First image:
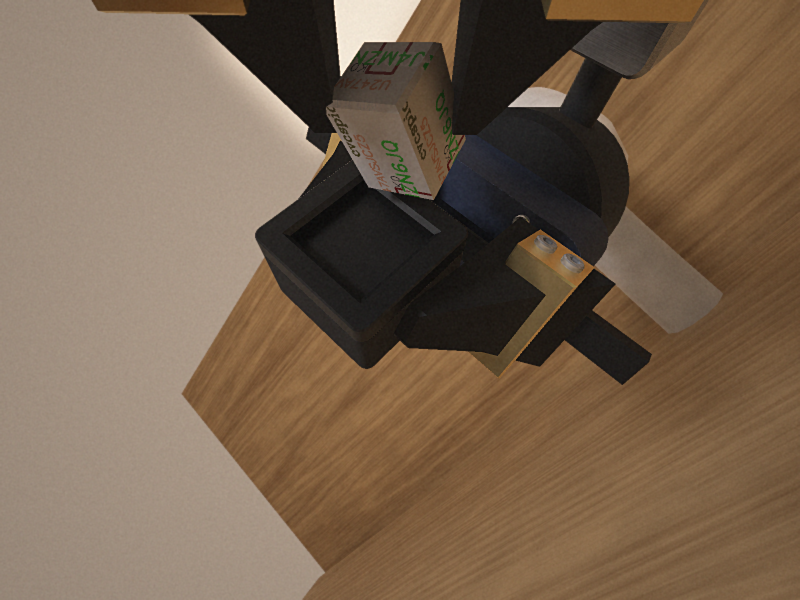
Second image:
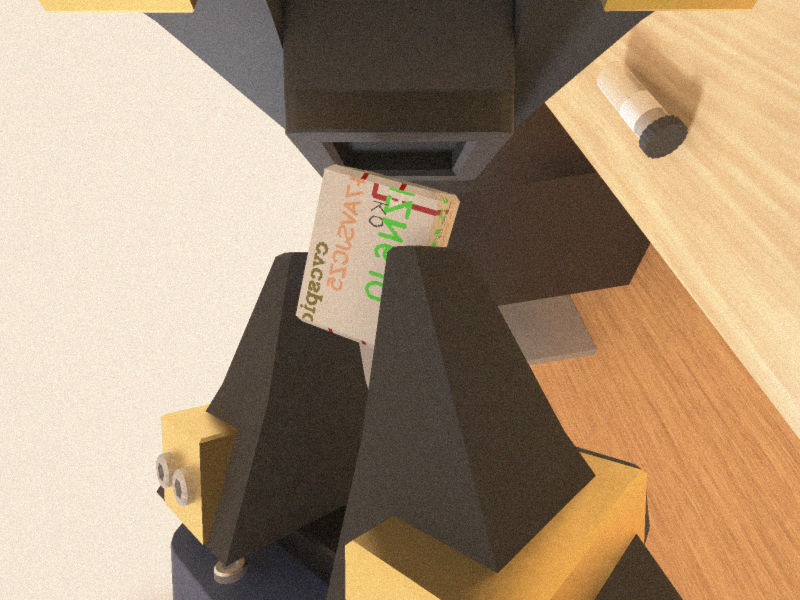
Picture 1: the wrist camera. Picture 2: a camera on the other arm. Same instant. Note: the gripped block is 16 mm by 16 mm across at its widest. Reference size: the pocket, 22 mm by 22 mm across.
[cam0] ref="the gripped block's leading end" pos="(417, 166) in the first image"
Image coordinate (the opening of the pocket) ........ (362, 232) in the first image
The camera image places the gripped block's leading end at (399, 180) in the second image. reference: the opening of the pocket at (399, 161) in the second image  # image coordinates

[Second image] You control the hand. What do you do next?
Swing the gripped block's back end 15° to the right and 13° nearer to the camera, pivoting on its leading end. Twist it 16° clockwise, as seen from its back end. Shift the gripped block 16.9 mm further from the camera. Then slide it straight in.
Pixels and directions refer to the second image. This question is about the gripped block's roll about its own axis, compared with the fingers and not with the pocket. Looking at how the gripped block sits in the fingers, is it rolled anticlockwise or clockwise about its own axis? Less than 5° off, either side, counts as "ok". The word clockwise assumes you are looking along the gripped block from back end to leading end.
clockwise
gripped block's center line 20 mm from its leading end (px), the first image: (384, 85)
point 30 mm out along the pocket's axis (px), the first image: (349, 115)
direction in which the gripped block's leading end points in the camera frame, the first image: [0.32, 0.44, 0.84]
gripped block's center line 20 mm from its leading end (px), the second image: (368, 307)
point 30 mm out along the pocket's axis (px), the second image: (399, 324)
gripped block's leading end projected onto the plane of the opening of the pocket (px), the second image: (399, 131)
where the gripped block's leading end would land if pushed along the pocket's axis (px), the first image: (415, 188)
